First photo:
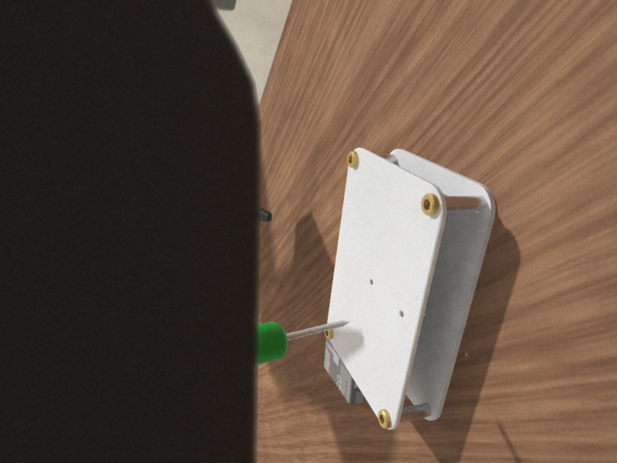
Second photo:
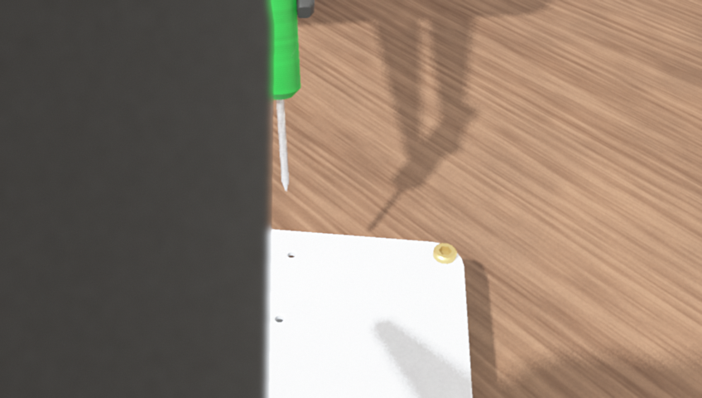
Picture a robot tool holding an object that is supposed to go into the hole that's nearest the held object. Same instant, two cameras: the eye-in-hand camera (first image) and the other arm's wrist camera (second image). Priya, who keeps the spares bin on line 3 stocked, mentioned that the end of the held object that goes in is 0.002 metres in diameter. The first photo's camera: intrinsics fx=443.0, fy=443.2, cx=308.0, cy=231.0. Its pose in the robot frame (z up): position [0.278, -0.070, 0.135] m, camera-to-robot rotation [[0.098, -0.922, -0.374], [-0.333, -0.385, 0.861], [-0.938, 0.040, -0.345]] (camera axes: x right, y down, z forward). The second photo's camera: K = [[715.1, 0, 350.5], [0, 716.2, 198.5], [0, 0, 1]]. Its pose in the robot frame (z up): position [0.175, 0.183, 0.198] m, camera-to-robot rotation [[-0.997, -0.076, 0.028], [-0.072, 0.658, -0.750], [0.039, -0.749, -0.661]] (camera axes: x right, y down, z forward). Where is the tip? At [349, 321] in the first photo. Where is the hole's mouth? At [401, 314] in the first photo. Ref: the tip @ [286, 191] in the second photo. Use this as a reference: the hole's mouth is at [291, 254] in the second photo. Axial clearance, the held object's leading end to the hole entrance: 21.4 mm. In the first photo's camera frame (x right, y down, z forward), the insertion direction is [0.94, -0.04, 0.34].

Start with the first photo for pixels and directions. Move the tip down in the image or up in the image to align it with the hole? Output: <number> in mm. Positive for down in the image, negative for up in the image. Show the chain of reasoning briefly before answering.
Tip at [349, 321], hole at [401, 314]
Gap along the axis ≈ 21.4 mm
Pushed straight in, it lands at [405, 314]
Its miss has a component of 0.9 px down in the image
Scale that way ≈ 2.93 px/mm
Offset = 0.9 / 2.93 = 0.3 mm
=> -0.3
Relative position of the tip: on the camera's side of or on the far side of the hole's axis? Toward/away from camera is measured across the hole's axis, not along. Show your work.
The first photo: tip at [349, 321], hole at [401, 314]
The second photo: tip at [286, 191], hole at [291, 254]
Let g be the gap along the axis, d the offset away from the first photo's camera, and s the offset downward in the first photo
s ≈ 0.3 mm
In the first photo it looks 16.9 mm out along the axis: 0.86 g + 0.51 d = 16.9
In the second photo it looks 16.8 mm out along the axis: 0.7 g - 0.64 d + 0.33 s = 16.8
Solving: g = 21.3 mm, d = -2.8 mm
=> Camera's side
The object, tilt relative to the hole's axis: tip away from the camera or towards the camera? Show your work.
If it were straight, the object would be seen about 66° from end-on
It's seen about 51° from end-on
Its tail end leans 66 - 51 = 15° towards the camera, so its tip points away from the camera
=> Away
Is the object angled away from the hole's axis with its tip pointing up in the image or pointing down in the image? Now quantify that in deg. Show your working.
Tip at [349, 321]
30 mm back along its center line: [271, 341]
If it were straight, that would be at [260, 332]
The difference has a component of 9.6 px down in the image
At about 3.45 px/mm, that's 9.6 / 3.45 = 2.8 mm
Its tail end leans asin(2.8 / 30) = 5° that way, so its tip points up in the image
=> 5° up
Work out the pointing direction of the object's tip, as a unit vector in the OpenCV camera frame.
[0.81, -0.07, 0.58]
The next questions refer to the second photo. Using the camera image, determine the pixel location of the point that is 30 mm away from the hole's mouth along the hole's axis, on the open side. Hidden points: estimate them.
[289, 172]
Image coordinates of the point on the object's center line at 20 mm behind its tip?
[281, 120]
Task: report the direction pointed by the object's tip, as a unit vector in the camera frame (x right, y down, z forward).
[0.02, 0.90, 0.44]
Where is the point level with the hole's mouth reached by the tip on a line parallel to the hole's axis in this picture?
[287, 247]
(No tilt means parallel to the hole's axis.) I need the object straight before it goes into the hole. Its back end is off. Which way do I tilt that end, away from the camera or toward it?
Toward the camera.
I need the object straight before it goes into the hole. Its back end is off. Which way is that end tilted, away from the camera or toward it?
Away from the camera.
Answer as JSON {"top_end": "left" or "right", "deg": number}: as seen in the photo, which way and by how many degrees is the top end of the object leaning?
{"top_end": "left", "deg": 2}
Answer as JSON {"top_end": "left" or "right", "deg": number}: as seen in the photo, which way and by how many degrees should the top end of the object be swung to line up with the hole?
{"top_end": "right", "deg": 2}
